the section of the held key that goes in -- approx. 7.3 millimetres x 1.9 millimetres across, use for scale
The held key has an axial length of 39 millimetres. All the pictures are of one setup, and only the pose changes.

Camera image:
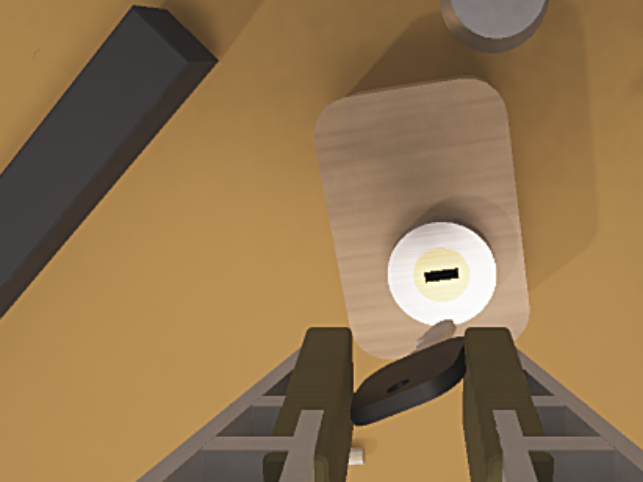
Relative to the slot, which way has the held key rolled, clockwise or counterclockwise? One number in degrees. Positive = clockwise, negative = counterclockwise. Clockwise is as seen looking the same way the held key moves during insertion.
-19
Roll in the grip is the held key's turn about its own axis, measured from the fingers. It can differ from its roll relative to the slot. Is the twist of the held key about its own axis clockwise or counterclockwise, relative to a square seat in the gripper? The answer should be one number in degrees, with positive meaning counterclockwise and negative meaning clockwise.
27
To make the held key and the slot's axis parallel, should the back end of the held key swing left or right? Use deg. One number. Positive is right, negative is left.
9
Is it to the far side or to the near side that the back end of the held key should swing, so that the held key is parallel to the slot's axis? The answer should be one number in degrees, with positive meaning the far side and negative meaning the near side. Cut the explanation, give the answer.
2
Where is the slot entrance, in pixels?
(441, 275)
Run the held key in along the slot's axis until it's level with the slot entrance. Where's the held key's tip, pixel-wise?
(444, 289)

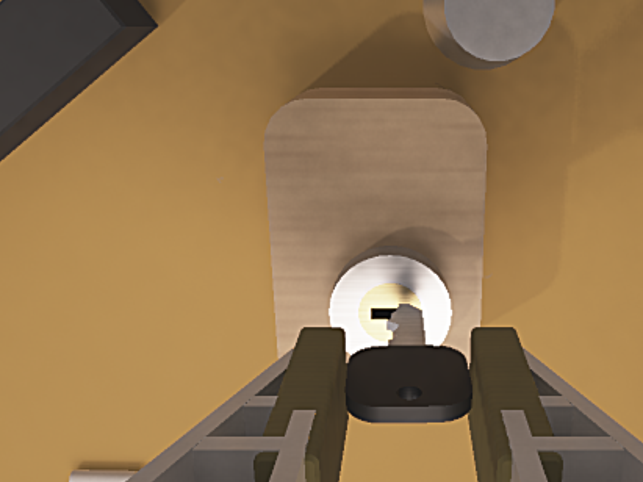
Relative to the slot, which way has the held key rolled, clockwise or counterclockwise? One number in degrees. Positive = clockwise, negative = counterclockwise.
0
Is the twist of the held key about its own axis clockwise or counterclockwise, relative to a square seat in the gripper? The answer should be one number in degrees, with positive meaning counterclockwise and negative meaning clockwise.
0
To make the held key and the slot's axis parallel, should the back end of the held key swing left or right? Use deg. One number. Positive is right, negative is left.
-1
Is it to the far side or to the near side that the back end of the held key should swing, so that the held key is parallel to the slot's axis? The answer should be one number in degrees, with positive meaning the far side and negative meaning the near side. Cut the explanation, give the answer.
-3
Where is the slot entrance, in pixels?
(390, 313)
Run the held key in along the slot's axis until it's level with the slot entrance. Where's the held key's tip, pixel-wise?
(403, 303)

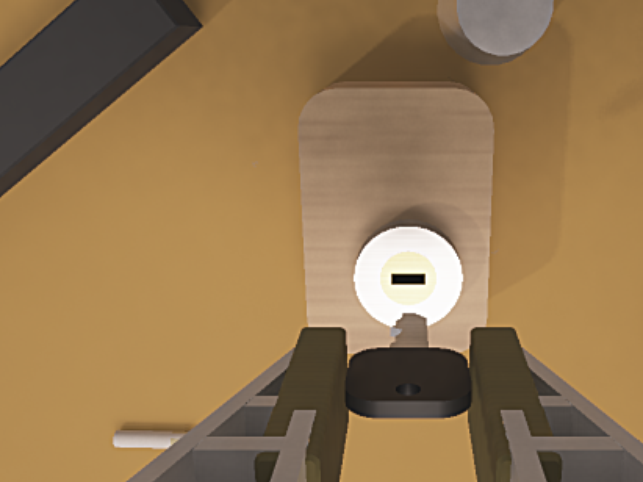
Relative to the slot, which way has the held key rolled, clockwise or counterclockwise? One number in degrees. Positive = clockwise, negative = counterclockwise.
0
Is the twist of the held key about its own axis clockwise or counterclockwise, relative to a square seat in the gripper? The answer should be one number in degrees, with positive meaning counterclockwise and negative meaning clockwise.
0
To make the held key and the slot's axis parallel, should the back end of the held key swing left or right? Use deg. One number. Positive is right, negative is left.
0
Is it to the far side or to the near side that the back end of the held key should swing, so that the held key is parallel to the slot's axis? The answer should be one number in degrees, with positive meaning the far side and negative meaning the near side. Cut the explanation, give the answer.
0
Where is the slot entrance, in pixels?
(408, 278)
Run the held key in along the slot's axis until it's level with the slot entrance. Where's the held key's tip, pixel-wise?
(408, 278)
